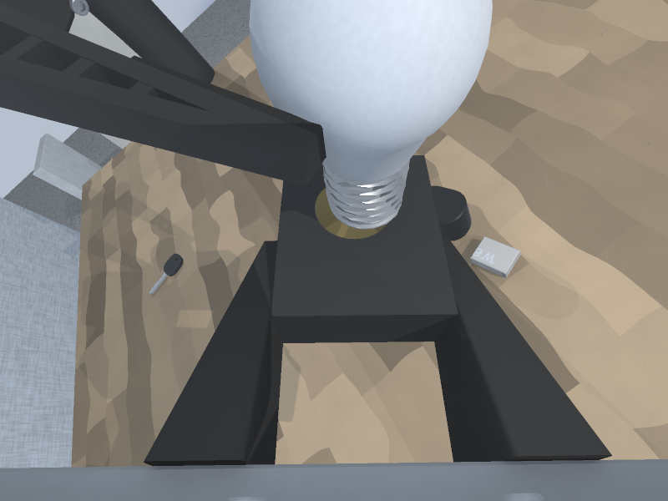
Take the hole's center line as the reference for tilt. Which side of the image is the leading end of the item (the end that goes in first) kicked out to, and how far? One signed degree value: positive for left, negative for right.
-3°

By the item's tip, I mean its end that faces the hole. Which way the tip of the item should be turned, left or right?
It should be turned to the left.

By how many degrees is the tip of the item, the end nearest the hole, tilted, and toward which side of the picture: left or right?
3° to the right

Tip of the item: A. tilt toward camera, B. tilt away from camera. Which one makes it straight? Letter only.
A

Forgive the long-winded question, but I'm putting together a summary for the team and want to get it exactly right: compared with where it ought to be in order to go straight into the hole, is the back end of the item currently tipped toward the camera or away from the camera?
Toward

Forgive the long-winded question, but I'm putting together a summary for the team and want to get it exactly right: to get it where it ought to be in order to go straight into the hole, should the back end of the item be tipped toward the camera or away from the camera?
Away

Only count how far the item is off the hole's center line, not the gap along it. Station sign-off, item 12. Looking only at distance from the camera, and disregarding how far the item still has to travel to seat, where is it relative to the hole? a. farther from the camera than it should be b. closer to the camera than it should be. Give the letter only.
b

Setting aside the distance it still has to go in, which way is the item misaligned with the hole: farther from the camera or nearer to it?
Nearer

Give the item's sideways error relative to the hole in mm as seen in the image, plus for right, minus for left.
+2.5 mm

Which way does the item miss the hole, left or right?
right
